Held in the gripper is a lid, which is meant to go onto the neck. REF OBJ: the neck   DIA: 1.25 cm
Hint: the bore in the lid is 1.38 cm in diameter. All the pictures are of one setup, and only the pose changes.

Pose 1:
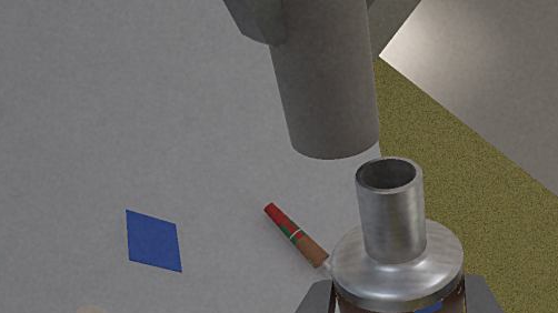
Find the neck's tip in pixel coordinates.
(388, 173)
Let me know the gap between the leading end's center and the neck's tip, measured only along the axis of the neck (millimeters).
3.8 mm

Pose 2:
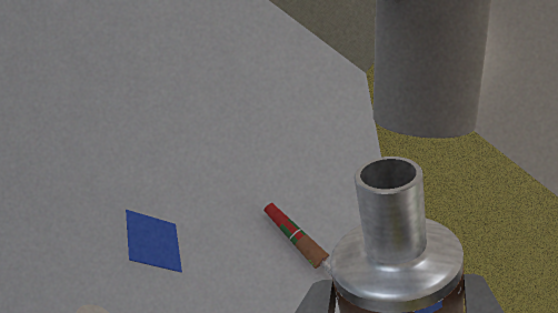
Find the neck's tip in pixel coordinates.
(388, 173)
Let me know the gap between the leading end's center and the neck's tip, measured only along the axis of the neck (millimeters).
12.7 mm

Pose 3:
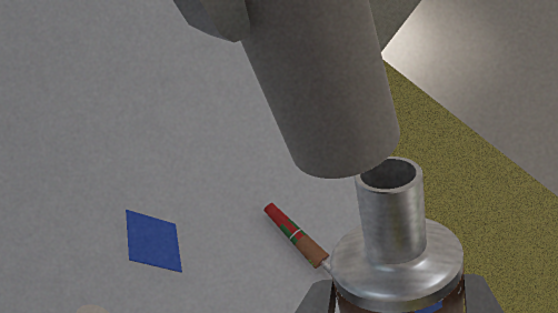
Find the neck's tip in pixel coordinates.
(388, 173)
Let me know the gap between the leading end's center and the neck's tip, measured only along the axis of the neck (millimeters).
13.4 mm

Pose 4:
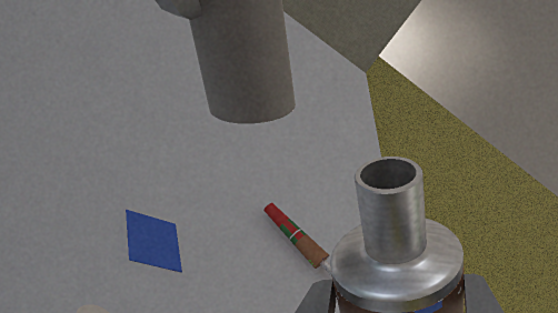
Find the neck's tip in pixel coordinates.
(388, 173)
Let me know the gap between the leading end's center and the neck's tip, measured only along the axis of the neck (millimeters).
4.3 mm

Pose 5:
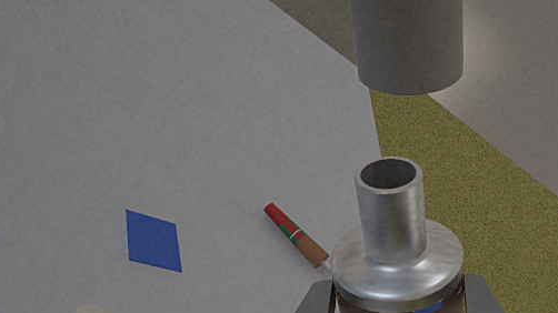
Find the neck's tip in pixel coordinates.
(388, 173)
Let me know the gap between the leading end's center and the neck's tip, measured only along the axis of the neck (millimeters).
19.1 mm

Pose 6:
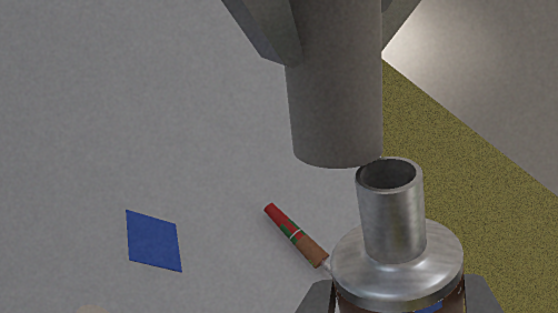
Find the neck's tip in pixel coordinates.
(388, 173)
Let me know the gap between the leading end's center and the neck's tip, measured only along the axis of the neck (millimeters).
1.4 mm

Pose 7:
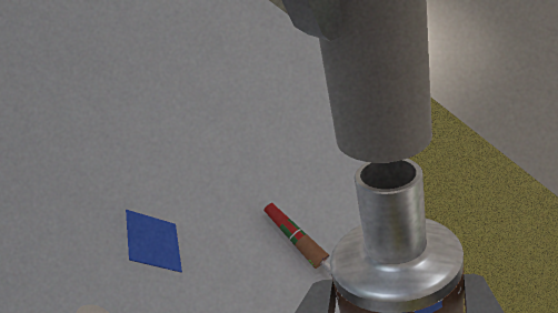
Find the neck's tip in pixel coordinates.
(388, 173)
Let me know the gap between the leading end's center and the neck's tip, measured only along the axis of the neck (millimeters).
7.1 mm
